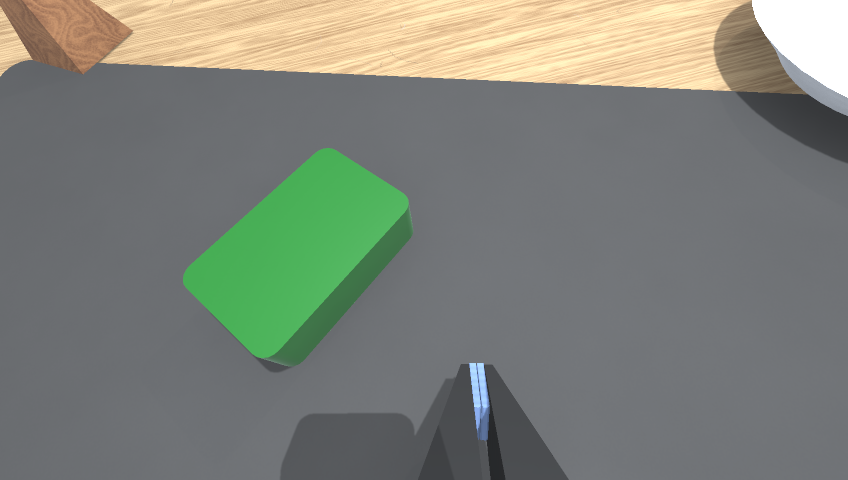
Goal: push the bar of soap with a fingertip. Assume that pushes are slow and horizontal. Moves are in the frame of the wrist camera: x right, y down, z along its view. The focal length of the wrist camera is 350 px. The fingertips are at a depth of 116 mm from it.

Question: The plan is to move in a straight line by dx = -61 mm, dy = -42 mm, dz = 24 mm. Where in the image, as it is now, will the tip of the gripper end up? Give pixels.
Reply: (313, 250)

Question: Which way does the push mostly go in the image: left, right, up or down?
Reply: left

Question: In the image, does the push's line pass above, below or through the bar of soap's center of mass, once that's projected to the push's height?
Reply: Through it

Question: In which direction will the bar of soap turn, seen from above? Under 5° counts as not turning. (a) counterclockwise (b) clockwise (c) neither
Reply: c
